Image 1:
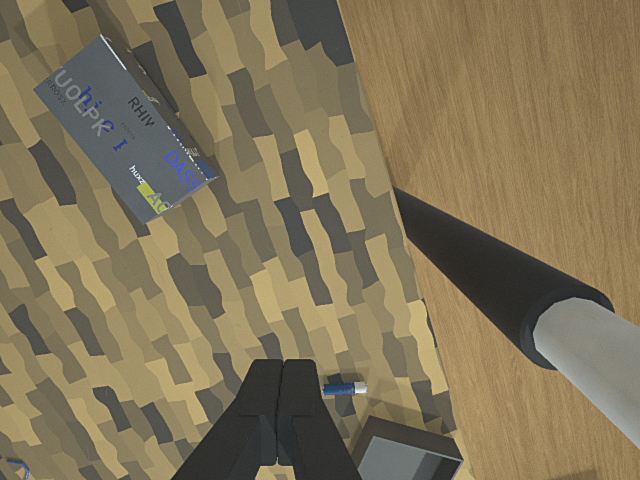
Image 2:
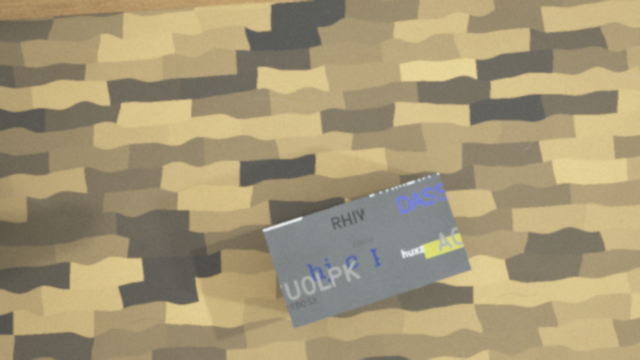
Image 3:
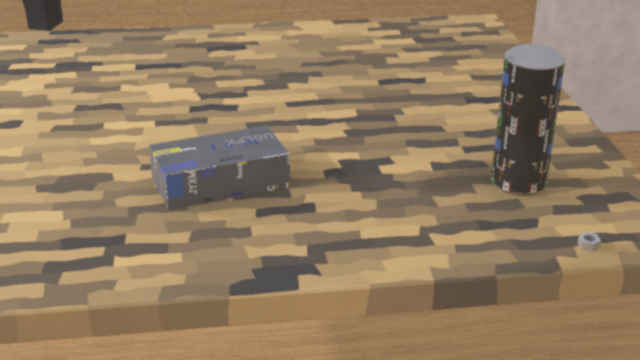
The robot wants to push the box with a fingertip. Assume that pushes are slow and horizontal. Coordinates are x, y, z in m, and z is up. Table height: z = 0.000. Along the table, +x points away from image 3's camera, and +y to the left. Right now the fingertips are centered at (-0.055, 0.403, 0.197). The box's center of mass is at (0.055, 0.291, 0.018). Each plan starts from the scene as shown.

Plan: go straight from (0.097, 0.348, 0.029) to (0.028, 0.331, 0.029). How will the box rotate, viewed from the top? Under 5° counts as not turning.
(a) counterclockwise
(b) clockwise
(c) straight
a

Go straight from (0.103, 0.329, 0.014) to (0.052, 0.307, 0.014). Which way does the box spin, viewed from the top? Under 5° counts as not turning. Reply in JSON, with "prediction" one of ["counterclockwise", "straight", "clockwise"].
{"prediction": "counterclockwise"}

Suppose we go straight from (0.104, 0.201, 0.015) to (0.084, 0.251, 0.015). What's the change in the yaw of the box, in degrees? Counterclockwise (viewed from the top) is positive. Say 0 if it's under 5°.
0

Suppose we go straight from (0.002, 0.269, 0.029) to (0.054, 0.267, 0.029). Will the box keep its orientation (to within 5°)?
No

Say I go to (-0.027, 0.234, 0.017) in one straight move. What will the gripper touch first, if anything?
Nothing

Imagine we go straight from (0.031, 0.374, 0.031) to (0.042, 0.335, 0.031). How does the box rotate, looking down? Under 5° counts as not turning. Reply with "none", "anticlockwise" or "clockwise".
none

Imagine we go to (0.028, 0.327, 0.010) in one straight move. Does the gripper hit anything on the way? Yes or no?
Yes

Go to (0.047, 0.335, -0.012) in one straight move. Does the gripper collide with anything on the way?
Yes

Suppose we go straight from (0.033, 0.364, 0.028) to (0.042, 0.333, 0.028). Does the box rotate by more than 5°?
No.

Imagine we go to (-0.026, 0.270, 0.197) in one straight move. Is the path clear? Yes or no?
Yes

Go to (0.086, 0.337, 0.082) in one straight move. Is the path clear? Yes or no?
Yes
